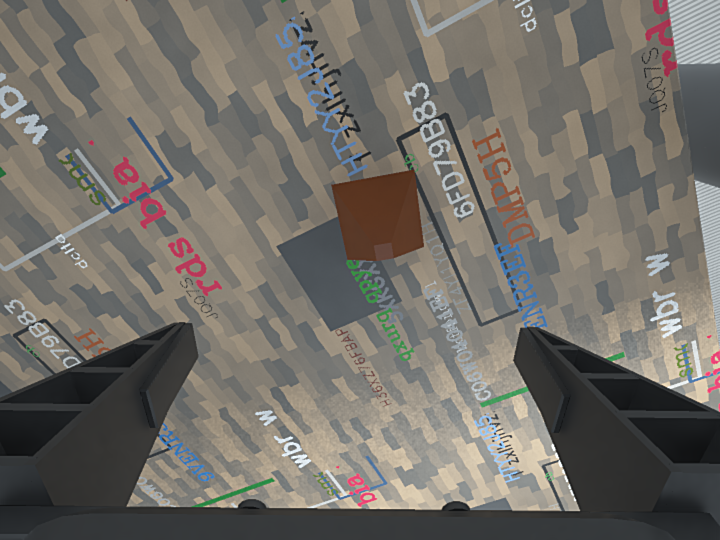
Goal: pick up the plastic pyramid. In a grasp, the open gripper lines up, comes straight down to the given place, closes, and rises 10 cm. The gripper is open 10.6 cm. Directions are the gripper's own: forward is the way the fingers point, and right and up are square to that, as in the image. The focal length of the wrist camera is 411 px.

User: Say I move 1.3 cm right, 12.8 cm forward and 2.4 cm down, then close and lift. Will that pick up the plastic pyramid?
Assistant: Yes

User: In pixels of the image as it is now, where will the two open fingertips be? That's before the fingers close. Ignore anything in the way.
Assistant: (295, 253) and (461, 256)

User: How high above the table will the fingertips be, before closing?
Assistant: 4.0 cm

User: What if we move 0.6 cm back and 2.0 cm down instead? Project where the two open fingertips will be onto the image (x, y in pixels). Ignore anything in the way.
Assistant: (199, 397) and (511, 401)

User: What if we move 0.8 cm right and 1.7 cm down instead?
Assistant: (227, 381) and (530, 384)
